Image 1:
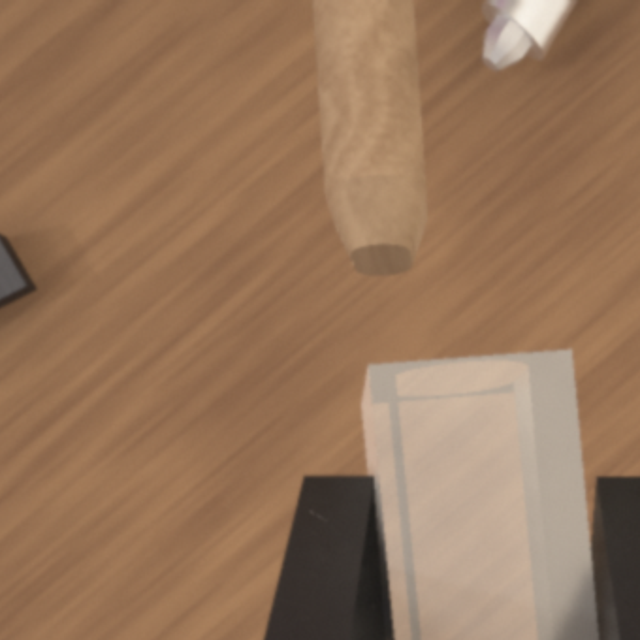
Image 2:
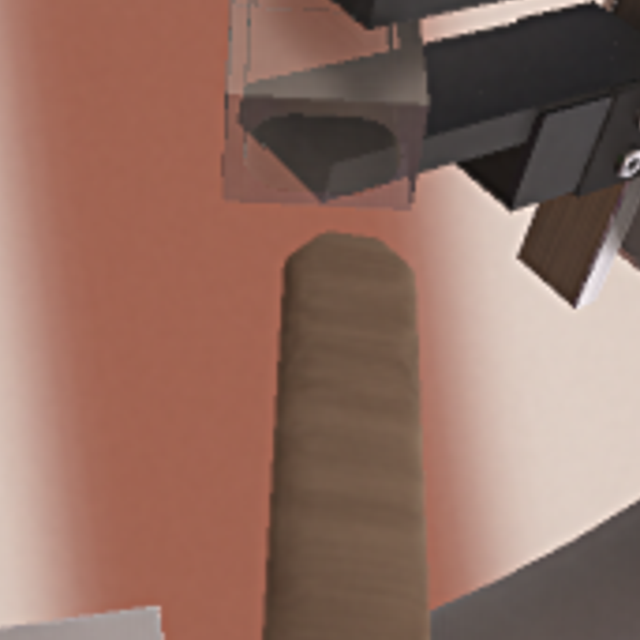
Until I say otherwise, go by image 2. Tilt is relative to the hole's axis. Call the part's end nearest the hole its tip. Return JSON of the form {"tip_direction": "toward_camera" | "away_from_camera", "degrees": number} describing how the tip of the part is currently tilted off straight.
{"tip_direction": "away_from_camera", "degrees": 2}

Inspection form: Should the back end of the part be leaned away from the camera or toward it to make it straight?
The back end should be leaned 2° away from the camera.

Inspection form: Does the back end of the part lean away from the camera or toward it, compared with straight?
The back end leans 2° toward the camera.

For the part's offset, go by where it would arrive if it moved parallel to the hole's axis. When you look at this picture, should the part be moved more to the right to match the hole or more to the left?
left

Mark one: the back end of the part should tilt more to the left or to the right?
right

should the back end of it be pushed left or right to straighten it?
right

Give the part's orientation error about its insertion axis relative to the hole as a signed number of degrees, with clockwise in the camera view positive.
6°

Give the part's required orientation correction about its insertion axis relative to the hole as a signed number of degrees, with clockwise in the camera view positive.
-6°

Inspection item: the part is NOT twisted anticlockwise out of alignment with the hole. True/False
True

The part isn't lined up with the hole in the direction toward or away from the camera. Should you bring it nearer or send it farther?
Nearer

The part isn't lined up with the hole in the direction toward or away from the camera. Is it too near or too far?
Too far

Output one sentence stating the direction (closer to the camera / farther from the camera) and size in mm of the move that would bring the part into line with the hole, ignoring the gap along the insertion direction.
Move it 5 mm closer to the camera.
